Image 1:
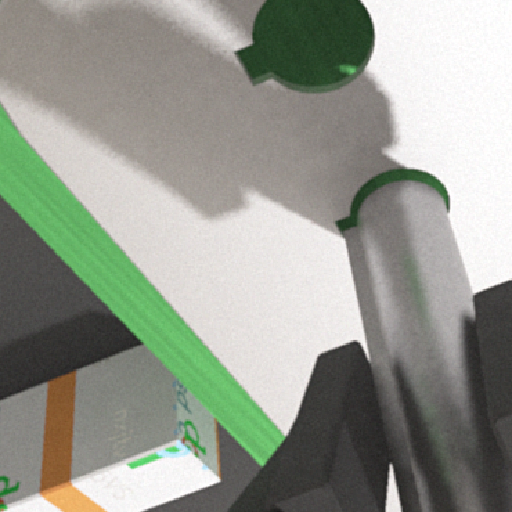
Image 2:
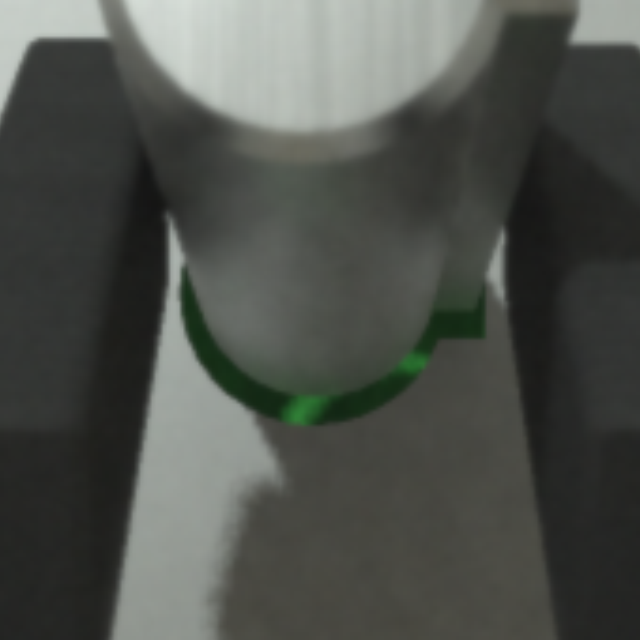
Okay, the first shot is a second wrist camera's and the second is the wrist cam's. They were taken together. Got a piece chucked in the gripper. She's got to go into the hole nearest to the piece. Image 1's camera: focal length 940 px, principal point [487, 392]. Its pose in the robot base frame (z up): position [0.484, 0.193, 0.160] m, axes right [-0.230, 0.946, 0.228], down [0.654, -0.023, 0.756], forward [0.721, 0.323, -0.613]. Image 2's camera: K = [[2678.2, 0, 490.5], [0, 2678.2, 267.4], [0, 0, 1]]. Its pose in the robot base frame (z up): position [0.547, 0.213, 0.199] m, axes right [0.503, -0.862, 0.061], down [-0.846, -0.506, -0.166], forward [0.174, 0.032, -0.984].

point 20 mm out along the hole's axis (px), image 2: [311, 224]
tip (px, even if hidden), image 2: [317, 280]
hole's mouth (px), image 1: [400, 209]
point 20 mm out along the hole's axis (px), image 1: [427, 308]
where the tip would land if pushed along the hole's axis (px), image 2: [317, 281]
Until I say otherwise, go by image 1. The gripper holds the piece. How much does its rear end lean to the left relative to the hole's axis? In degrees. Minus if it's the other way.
0
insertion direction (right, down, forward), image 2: [-0.06, 0.17, 0.98]
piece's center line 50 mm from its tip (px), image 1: [479, 502]
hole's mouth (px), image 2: [313, 291]
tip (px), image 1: [401, 214]
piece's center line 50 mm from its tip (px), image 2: [308, 62]
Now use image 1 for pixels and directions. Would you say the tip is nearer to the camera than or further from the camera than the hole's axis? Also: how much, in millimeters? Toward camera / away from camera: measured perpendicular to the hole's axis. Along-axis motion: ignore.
further, 0.6 mm
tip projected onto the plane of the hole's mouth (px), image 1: [401, 213]
